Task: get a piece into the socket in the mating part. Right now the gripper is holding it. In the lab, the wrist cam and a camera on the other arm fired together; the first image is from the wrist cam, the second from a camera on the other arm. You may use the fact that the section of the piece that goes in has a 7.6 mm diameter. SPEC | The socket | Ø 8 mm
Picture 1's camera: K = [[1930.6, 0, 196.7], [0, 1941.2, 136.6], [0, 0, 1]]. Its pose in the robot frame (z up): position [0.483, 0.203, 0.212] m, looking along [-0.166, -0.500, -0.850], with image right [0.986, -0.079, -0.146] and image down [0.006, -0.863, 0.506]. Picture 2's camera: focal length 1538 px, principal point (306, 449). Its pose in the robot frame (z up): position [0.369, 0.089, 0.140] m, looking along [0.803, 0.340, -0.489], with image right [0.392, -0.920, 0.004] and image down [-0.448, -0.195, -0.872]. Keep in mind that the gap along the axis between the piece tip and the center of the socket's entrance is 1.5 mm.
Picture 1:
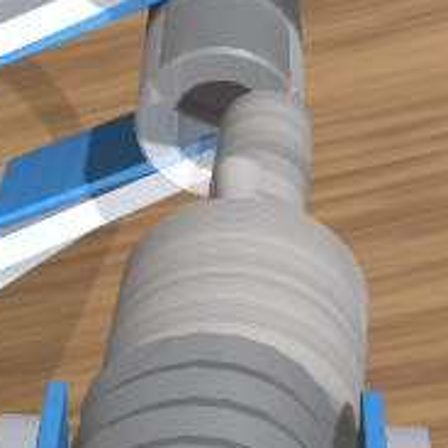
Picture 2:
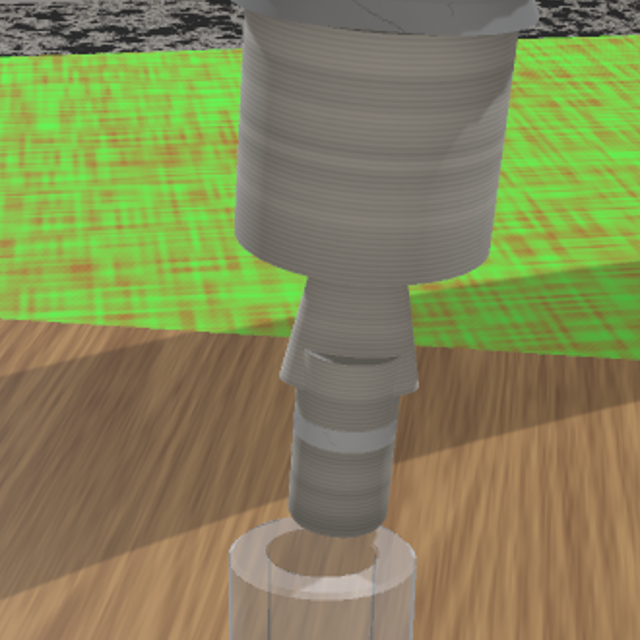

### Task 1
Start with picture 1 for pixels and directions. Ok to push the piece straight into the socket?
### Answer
Not yet. Tilt the piece's back end 4° right and 6° closer to the camera, pivoting on its leading end. Shift the piece 3.9 mm left and 0.7 mm farther from the camera. Then slide it straight in.
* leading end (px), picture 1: (267, 127)
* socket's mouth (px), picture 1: (219, 126)
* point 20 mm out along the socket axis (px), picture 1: (214, 254)
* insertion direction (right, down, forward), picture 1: [0.03, -0.47, 0.88]
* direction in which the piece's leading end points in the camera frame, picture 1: [0.11, -0.55, 0.83]
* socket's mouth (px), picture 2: (322, 551)
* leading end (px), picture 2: (337, 512)
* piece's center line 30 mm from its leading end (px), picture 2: (371, 129)
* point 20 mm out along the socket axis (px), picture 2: (328, 292)
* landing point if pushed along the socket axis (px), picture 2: (336, 530)
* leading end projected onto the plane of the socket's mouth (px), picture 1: (267, 119)
